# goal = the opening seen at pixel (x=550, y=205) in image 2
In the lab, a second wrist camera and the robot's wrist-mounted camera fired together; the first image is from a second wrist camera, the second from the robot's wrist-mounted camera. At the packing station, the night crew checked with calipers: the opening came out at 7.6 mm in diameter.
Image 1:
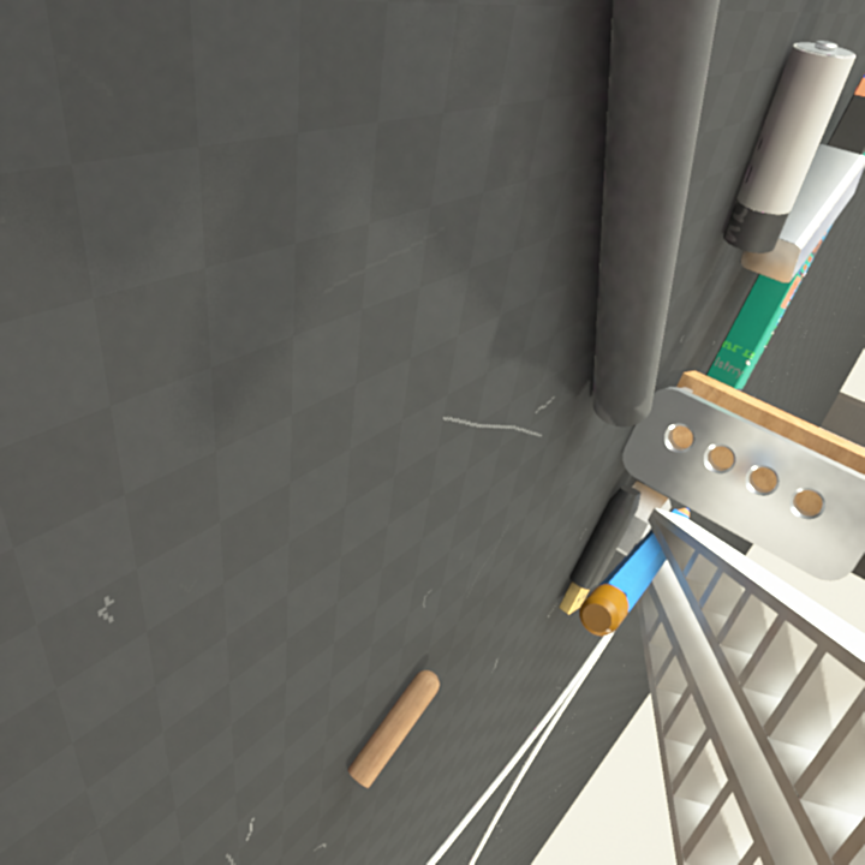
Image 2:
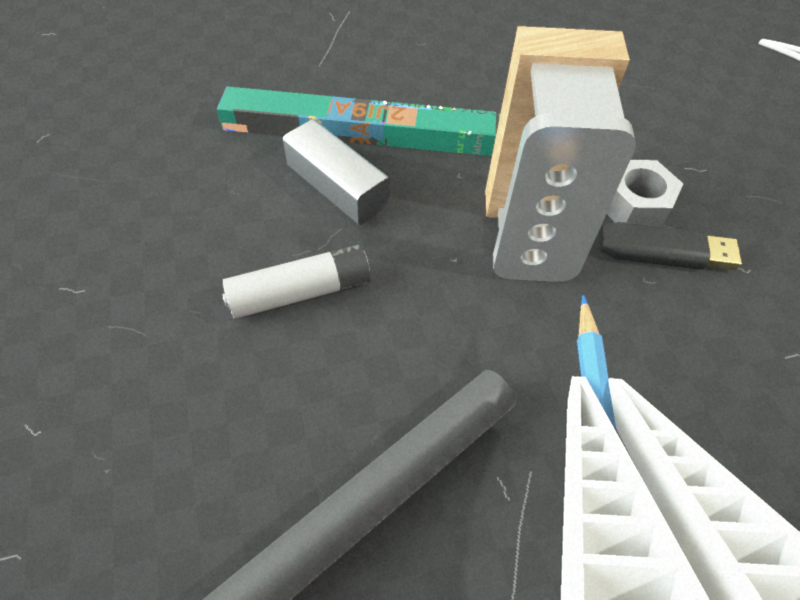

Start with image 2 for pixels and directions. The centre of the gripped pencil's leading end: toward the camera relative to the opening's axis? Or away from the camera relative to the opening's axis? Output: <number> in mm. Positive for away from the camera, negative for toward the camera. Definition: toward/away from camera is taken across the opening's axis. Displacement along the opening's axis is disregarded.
14
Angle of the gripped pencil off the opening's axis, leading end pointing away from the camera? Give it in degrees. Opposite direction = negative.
5
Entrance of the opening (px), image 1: [762, 480]
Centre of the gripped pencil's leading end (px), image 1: [687, 509]
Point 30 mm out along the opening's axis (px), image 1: [740, 500]
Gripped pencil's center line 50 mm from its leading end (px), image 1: [644, 560]
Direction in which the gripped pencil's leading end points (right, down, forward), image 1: [0.49, -0.13, 0.86]
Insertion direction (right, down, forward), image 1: [0.57, -0.11, 0.81]
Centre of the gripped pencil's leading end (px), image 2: [583, 296]
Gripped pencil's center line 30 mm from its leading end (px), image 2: [595, 379]
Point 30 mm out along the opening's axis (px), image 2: [559, 282]
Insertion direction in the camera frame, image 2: [0.05, -0.83, 0.56]
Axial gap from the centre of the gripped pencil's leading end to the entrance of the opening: 27 mm
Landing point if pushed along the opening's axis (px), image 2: [574, 230]
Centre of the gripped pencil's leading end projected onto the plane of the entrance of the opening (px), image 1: [711, 491]
